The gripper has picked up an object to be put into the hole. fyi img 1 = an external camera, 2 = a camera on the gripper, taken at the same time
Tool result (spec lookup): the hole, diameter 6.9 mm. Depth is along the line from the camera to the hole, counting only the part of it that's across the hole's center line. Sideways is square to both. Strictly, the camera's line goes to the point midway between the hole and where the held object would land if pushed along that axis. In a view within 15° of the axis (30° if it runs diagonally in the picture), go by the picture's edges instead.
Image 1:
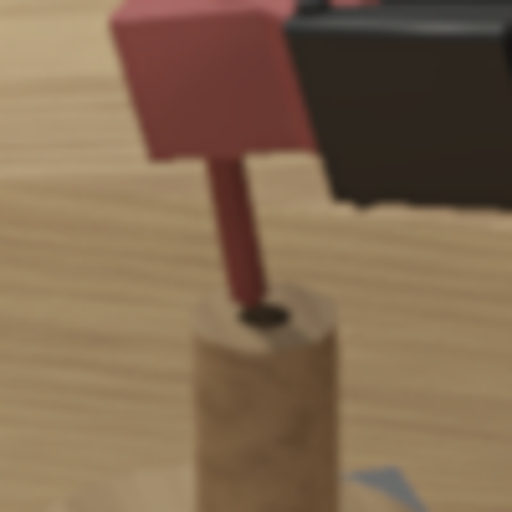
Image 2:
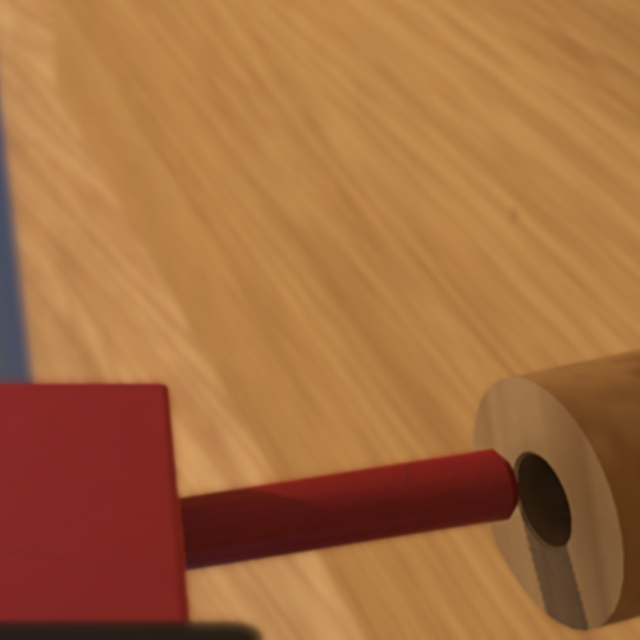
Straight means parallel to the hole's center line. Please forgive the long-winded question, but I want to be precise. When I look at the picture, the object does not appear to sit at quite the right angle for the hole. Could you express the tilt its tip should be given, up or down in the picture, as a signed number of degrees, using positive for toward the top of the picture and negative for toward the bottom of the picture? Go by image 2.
+4°

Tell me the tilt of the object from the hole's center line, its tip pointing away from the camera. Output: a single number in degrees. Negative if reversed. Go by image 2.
-7

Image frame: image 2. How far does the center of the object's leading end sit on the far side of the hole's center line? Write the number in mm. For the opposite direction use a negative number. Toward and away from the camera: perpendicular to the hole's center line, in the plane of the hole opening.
1

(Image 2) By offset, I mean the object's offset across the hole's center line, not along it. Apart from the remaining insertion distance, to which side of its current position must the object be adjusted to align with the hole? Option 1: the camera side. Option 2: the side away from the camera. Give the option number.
1

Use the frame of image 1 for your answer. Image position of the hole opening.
(264, 315)

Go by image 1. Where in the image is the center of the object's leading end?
(250, 300)

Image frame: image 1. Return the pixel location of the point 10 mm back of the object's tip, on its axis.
(237, 231)

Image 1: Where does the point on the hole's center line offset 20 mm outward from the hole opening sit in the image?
(261, 173)

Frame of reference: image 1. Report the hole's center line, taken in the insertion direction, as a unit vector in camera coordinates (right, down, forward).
[0.05, 0.90, 0.43]

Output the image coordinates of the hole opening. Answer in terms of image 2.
(541, 501)

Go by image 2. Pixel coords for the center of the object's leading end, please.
(507, 482)

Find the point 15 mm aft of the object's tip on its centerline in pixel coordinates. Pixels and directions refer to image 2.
(313, 513)

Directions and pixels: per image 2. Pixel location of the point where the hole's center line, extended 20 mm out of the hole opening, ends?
(292, 560)

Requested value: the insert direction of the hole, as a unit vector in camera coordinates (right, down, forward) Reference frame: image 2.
[0.96, -0.16, 0.21]

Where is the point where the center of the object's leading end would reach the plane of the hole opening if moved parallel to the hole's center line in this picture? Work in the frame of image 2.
(527, 477)

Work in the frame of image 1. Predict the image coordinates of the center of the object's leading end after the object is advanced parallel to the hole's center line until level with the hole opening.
(250, 312)
